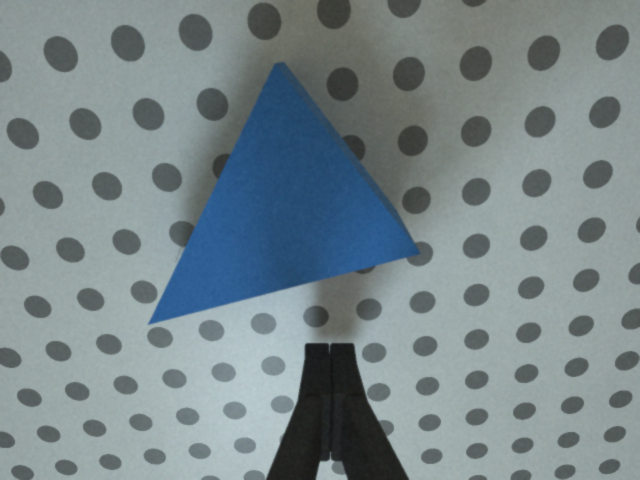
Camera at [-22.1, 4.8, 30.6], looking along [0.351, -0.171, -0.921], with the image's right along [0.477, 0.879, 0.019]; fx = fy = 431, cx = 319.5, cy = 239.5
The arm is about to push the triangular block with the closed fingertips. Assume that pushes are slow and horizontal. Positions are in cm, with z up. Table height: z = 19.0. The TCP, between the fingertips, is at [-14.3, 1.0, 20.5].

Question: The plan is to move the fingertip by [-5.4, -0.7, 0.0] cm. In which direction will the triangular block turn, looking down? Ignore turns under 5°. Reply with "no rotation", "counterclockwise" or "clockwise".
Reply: clockwise
